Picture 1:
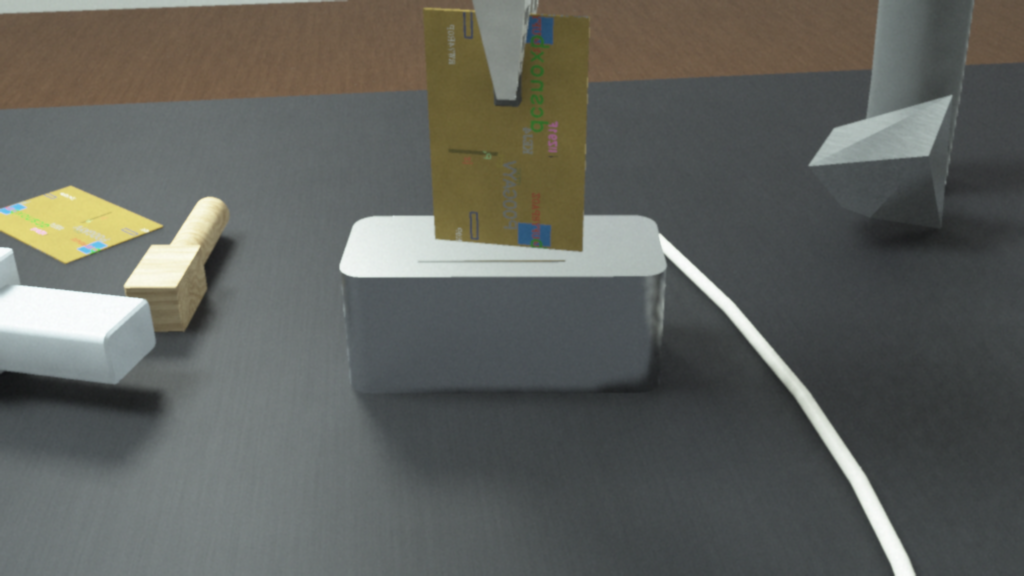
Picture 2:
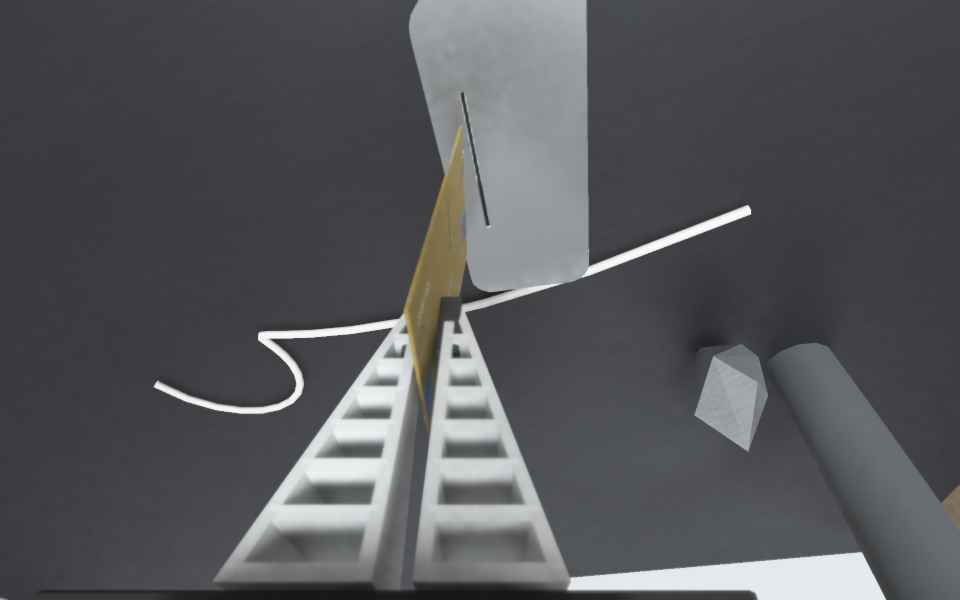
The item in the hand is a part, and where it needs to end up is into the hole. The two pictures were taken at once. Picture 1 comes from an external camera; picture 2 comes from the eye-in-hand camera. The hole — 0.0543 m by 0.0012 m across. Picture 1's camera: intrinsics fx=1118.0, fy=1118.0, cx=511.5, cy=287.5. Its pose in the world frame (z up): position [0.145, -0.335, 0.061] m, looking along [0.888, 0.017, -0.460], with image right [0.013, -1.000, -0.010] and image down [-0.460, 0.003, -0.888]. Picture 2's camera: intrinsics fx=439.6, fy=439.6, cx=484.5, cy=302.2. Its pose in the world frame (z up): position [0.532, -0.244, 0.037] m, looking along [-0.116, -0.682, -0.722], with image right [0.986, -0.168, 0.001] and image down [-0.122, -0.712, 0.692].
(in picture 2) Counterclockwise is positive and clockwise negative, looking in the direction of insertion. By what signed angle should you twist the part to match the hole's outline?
+10°

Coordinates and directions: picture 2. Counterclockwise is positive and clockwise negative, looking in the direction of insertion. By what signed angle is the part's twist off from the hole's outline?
-10°

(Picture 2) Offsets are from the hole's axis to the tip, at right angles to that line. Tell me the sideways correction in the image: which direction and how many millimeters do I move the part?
Right, 4.2 mm

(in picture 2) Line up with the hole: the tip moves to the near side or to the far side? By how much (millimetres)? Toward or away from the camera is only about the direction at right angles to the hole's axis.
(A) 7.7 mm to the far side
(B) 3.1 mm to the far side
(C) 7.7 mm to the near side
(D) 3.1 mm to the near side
C

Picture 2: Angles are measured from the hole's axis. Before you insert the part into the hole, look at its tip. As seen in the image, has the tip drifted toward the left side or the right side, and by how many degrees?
The right side, 5 degrees

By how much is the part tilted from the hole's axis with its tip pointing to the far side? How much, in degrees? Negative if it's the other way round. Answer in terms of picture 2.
-1

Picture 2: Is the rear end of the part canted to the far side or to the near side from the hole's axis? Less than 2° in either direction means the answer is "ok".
ok
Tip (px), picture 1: (508, 245)
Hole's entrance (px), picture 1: (491, 261)
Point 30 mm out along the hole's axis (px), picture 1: (489, 185)
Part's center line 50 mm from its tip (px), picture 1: (506, 116)
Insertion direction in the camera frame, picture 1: [0.01, 0.89, 0.46]
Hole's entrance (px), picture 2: (476, 167)
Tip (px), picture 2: (463, 197)
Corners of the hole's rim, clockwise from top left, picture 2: (460, 96), (464, 95), (489, 224), (486, 224)
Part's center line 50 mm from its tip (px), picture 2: (443, 287)
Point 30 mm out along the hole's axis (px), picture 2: (475, 209)
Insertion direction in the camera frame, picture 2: [0.00, -0.69, 0.72]
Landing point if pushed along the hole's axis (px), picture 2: (464, 184)
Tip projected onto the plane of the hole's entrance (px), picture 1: (508, 268)

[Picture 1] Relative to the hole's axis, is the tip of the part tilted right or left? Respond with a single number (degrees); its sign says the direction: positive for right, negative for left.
0
